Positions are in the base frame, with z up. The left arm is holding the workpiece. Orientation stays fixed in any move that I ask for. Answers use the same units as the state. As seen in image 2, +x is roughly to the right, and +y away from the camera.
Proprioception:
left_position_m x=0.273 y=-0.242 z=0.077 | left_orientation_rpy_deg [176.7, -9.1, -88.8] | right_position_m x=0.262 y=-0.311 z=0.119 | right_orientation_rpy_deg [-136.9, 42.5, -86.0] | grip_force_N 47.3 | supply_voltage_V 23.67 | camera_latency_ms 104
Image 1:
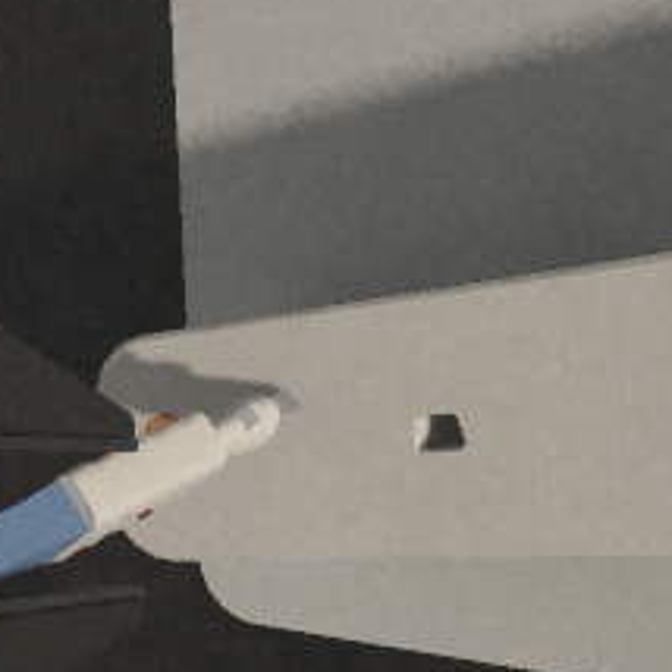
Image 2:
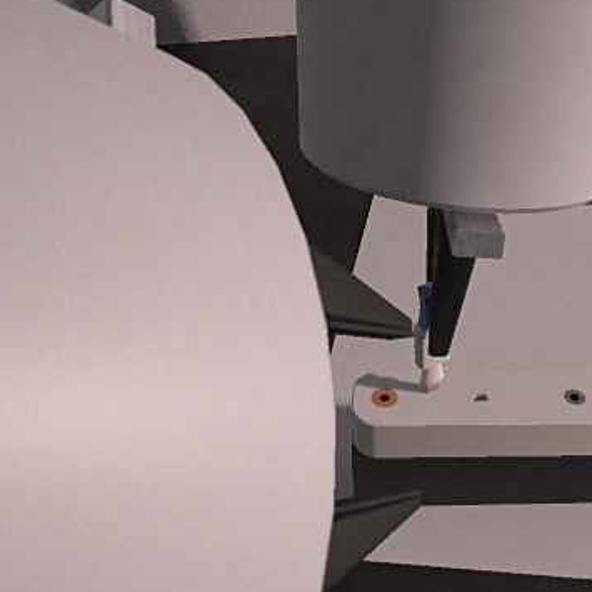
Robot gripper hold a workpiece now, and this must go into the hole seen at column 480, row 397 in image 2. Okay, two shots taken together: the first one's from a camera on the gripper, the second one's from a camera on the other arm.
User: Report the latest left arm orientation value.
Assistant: [176.7, -9.1, -88.8]
